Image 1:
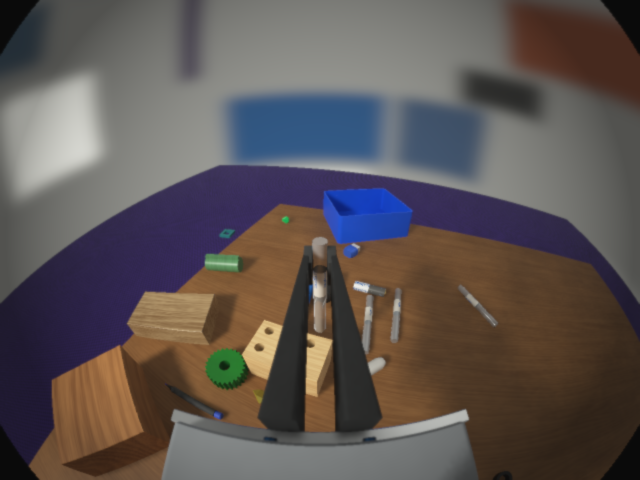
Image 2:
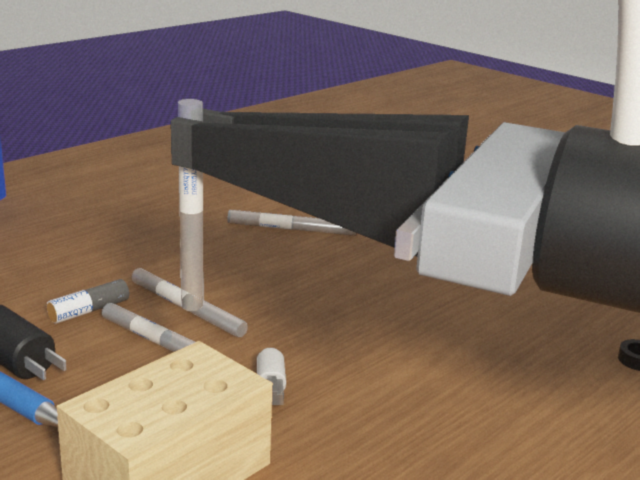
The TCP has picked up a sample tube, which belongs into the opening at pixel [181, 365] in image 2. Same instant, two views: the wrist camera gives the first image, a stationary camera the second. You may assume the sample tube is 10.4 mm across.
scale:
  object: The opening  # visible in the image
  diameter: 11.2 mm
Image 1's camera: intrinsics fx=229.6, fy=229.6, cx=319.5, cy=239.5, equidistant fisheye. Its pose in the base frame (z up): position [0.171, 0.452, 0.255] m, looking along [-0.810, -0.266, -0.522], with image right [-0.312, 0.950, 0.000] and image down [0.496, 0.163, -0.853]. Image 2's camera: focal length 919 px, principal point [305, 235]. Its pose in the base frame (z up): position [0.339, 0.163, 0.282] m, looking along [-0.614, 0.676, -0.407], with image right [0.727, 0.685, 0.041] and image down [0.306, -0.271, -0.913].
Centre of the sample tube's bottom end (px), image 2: [192, 306]
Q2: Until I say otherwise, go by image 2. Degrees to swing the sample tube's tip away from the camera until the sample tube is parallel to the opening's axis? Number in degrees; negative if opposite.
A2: 0
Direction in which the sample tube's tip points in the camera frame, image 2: [-0.04, 0.91, 0.41]
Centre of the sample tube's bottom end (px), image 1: [319, 328]
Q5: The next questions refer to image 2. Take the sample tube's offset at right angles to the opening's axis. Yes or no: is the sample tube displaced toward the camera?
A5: No
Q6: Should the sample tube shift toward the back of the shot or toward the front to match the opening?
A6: Toward the front
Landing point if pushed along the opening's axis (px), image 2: [192, 355]
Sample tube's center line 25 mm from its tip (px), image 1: [319, 312]
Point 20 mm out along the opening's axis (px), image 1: [309, 332]
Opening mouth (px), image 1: [310, 343]
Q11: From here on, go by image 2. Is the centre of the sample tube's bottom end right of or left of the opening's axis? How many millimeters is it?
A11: Right, 5 mm
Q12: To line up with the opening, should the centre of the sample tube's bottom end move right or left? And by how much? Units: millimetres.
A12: Left, 5 mm
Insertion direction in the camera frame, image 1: [0.00, 0.85, 0.52]
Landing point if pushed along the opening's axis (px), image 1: [319, 343]
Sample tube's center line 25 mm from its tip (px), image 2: [191, 258]
